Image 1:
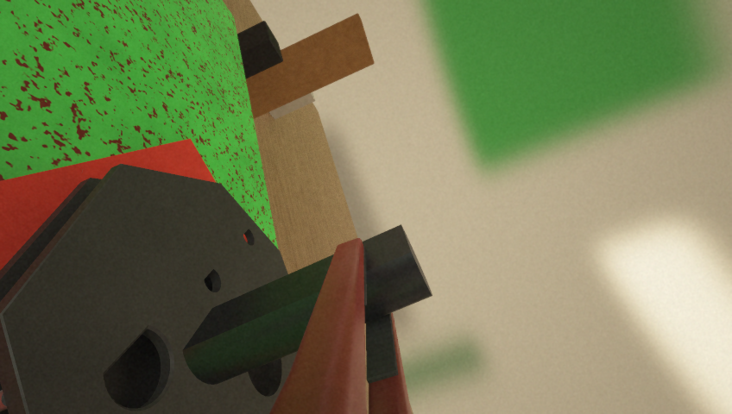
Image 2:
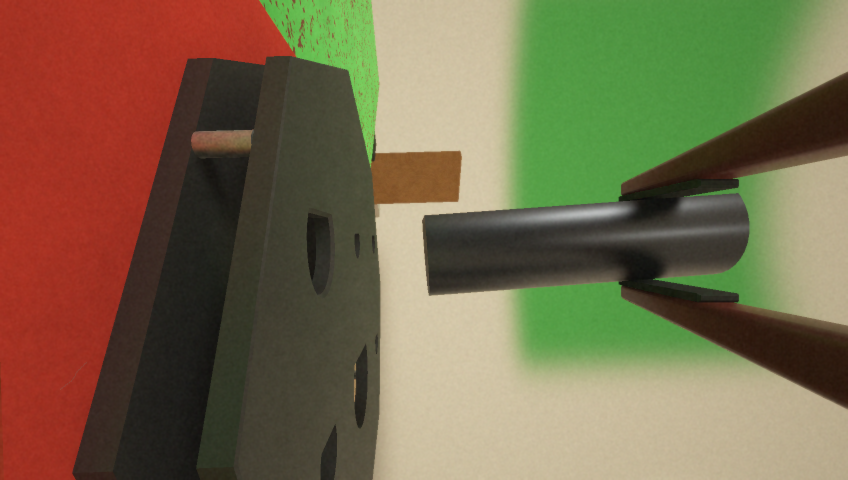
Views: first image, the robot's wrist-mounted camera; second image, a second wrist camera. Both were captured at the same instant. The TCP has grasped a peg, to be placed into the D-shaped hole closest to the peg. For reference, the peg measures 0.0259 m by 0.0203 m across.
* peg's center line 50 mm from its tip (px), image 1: (342, 287)
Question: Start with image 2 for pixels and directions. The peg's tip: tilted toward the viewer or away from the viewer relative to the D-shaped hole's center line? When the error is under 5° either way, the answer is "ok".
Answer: ok
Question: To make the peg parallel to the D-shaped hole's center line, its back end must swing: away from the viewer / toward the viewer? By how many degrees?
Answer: toward, 1°
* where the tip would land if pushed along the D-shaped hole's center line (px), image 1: (145, 368)
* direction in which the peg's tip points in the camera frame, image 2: [-1.00, 0.07, -0.03]
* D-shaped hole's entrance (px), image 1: (142, 364)
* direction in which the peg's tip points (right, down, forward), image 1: [-0.90, 0.41, 0.11]
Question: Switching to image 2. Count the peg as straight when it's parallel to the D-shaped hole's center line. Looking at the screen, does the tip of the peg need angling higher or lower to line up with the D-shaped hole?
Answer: Higher
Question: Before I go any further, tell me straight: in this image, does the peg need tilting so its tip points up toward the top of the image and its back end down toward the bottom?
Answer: Yes
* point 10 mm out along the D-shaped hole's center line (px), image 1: (167, 355)
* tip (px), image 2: (425, 246)
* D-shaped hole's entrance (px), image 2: (322, 243)
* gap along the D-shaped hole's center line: 26.7 mm
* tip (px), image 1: (211, 343)
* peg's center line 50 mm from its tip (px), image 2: (612, 232)
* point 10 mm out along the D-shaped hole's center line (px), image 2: (361, 242)
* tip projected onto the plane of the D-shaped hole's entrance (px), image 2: (322, 249)
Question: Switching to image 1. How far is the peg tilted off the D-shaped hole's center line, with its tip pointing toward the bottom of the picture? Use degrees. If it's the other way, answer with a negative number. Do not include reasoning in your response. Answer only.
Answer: 2
